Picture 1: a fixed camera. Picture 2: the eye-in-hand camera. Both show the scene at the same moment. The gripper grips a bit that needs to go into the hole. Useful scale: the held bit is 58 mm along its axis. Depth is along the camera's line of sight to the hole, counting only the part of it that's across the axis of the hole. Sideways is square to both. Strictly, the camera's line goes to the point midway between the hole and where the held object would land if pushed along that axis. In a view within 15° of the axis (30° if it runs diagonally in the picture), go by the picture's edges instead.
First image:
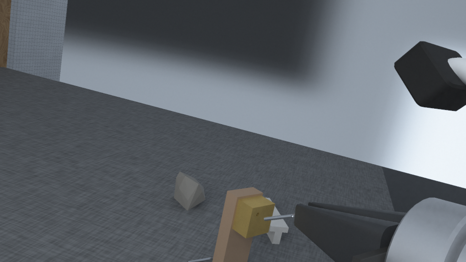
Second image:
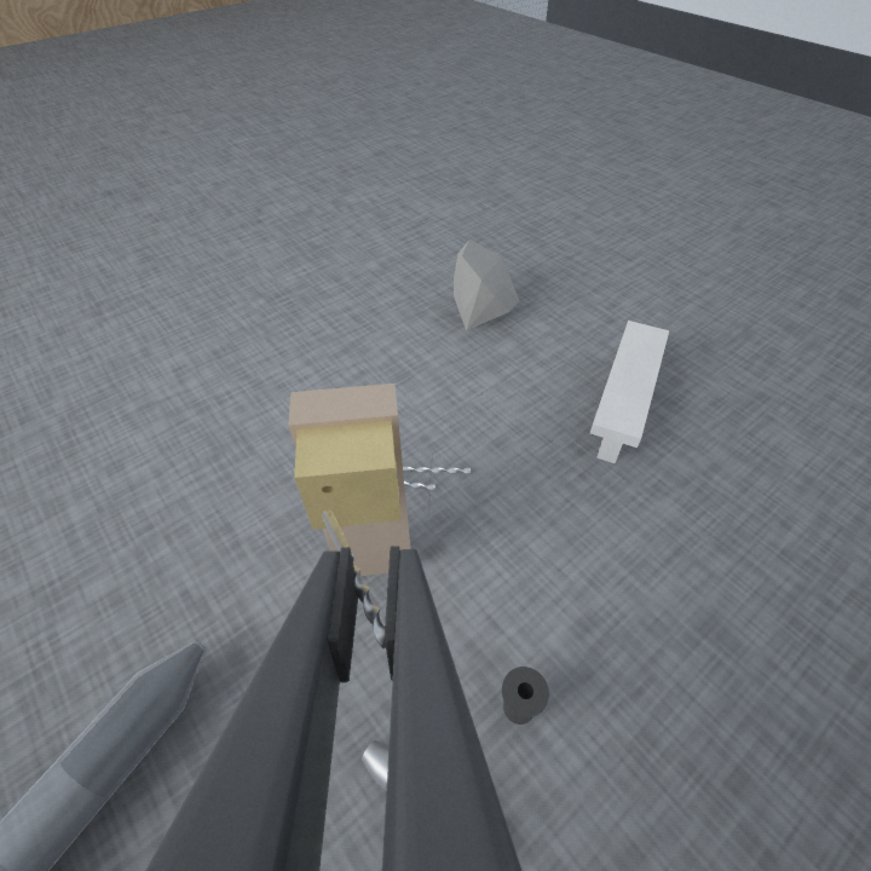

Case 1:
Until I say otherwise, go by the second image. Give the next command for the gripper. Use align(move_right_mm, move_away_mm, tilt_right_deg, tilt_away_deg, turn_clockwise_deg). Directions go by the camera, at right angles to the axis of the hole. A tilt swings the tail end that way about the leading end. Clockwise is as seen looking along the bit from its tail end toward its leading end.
align(0.0, -0.1, -11, 32, 0)

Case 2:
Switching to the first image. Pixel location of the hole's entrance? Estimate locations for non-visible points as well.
[257, 214]

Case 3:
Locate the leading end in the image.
[264, 219]

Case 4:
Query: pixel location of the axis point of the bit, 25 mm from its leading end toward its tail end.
[291, 216]

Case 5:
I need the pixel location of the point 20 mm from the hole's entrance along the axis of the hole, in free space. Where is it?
[274, 225]

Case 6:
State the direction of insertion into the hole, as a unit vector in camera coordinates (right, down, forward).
[-0.66, -0.30, 0.69]

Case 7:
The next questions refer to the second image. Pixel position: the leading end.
[327, 514]

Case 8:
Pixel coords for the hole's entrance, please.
[327, 489]

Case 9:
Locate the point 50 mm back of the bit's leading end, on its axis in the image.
[375, 617]

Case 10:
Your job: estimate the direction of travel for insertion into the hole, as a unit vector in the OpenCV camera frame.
[-0.12, -0.76, 0.64]

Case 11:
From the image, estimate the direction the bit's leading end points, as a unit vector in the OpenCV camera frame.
[-0.37, -0.30, 0.88]

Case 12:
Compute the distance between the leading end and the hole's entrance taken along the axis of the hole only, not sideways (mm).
8.5 mm

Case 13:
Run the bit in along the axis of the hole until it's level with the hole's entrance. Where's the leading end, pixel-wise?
[327, 489]

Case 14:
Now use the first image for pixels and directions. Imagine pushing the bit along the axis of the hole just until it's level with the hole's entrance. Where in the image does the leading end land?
[257, 214]

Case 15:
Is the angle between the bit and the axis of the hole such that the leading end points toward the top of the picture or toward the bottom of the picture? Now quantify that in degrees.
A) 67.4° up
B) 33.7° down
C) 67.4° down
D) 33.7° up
B

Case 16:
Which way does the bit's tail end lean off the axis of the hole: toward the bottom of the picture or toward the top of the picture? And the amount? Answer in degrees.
up, 33.7°
